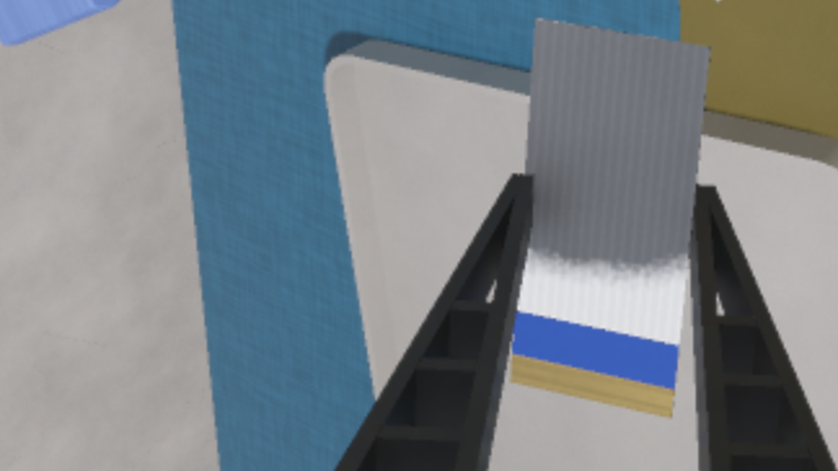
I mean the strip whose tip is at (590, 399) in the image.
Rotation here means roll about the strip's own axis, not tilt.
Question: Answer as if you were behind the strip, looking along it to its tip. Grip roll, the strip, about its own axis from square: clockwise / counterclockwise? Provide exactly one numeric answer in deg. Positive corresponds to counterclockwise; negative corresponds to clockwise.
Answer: -15
